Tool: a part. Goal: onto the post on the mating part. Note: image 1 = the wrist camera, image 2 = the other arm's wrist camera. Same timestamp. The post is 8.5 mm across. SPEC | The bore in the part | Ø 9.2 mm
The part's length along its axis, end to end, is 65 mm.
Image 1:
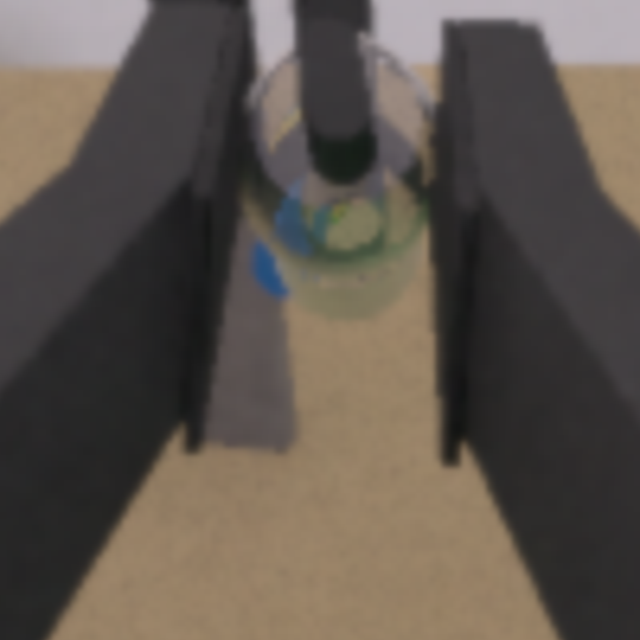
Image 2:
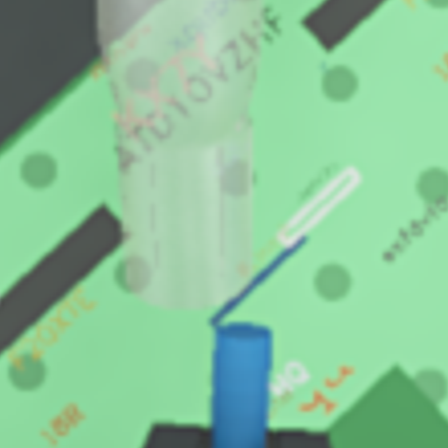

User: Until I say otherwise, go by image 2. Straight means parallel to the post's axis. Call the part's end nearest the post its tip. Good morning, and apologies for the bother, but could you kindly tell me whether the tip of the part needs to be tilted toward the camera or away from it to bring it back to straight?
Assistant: Toward

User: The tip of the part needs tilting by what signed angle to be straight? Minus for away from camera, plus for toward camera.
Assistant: +20°

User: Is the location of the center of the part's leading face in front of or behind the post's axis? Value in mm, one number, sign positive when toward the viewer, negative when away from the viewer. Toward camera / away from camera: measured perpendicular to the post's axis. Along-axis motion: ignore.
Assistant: 2.4

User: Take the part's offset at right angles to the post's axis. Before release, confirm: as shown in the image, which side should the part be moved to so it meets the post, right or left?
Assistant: Right

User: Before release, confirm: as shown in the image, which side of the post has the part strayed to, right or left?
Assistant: Left

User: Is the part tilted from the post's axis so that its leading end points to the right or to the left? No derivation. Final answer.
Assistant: right

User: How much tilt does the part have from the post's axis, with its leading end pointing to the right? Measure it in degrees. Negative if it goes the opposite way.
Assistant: 3
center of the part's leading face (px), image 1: x=348, y=238
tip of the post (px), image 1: x=287, y=259
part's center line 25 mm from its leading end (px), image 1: x=343, y=189
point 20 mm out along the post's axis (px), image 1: x=277, y=297
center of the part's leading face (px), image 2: x=189, y=274
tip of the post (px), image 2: x=243, y=330
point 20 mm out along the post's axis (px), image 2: x=250, y=190
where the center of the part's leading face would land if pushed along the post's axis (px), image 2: x=187, y=333
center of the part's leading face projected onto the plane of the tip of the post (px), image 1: x=349, y=225
